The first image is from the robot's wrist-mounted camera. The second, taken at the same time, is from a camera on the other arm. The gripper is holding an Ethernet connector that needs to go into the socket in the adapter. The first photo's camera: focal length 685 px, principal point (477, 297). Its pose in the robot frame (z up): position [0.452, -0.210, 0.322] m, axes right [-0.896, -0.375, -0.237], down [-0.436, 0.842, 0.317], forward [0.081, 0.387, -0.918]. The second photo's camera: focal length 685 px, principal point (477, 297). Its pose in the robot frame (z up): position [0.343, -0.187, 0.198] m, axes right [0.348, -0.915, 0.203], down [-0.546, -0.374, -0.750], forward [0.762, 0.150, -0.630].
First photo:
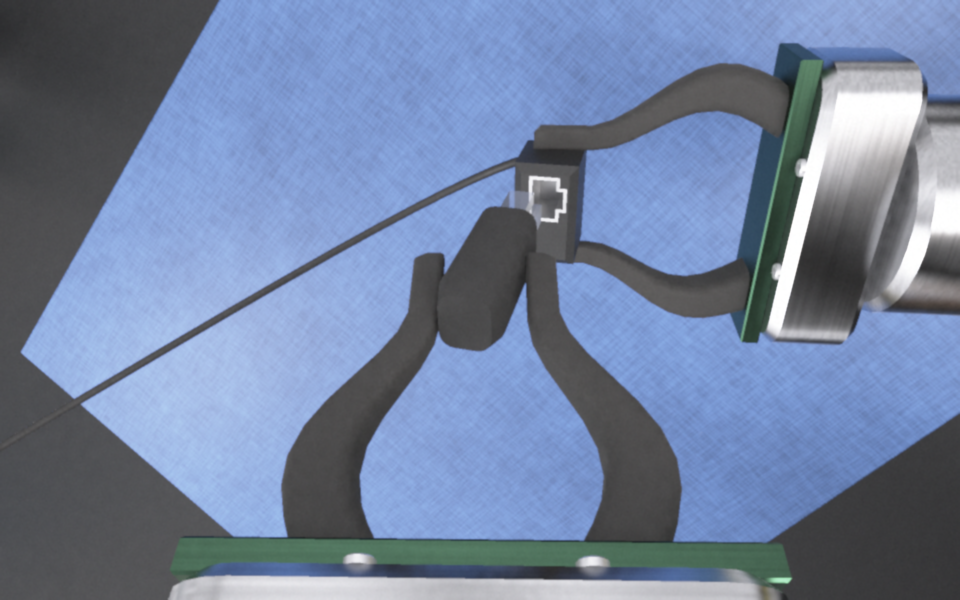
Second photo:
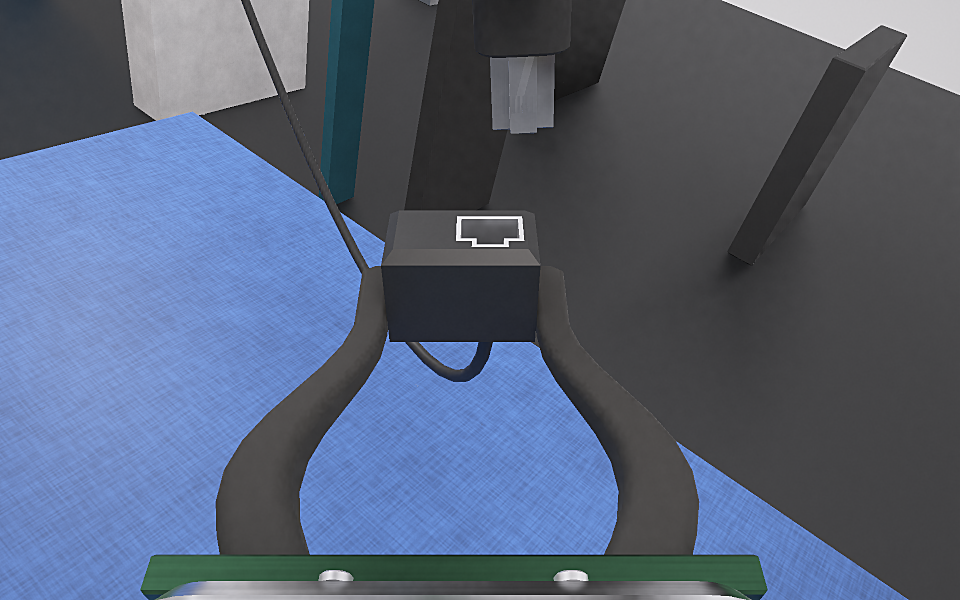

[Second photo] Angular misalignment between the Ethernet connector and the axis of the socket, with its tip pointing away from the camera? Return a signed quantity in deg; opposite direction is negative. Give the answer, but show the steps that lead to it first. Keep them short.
If it were straight, the Ethernet connector would be seen about 65° from end-on
It's seen about 66° from end-on
Its tail end leans 66 - 65 = 1° away from the camera, so its tip points towards the camera
Answer: -1

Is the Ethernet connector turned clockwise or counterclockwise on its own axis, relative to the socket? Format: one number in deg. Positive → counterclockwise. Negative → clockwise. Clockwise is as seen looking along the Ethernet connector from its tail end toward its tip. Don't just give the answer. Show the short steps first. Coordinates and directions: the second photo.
Across its tip, its midline runs from (492, 123) to (552, 120)
Matched to the socket, that would run from (492, 123) to (552, 120)
So it's rolled about 0°
Answer: 0

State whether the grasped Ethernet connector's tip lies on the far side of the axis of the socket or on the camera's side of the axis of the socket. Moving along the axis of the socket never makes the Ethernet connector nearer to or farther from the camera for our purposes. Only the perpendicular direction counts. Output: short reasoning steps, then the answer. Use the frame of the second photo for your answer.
The second photo: tip at (522, 122), socket at (489, 228)
The first photo: tip at (521, 210), socket at (543, 199)
Let g be the gap along the axis, d the offset away from the second photo's camera, and s the offset to the right in the second photo
s ≈ 6.0 mm
In the second photo it looks 20.8 mm out along the axis: 0.83 g + 0.56 d - 0.01 s = 20.8
In the first photo it looks -4.4 mm across the axis (right is positive): -0.96 d - 0.29 s = -4.4
Solving: g = 23.3 mm, d = 2.8 mm
Answer: far side

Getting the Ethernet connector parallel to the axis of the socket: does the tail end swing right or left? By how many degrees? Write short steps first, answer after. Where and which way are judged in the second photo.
Tip at (522, 122)
20 mm back along its center line: (521, 15)
If it were straight, that would be at (526, 16)
The difference has a component of 5.7 px left
At about 5.67 px/mm, that's 5.7 / 5.67 = 1.0 mm
Its tail end leans asin(1.0 / 20) = 3° that way, so its tip points right
Answer: 3° right

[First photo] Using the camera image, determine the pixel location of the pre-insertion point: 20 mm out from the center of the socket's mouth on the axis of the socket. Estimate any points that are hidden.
(532, 226)

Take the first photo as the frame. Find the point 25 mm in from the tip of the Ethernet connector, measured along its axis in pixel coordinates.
(498, 255)

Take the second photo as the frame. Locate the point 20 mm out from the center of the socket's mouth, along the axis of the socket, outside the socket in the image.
(490, 143)

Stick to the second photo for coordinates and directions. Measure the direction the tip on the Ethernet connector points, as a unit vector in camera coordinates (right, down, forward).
[0.05, 0.79, 0.62]

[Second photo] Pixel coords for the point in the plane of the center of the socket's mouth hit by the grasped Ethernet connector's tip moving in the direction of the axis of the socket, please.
(517, 222)

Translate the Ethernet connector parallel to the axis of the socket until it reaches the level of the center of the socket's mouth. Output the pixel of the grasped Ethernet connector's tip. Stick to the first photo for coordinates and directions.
(536, 179)

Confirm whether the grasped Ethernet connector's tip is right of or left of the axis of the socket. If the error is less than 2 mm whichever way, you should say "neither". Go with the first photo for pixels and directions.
left

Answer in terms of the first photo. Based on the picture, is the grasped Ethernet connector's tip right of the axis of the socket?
no
